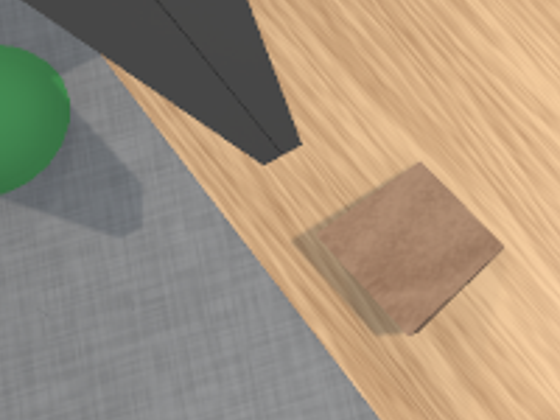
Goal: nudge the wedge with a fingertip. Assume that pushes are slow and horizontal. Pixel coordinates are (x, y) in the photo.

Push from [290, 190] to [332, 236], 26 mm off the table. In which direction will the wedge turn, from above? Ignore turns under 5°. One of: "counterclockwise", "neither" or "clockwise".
counterclockwise
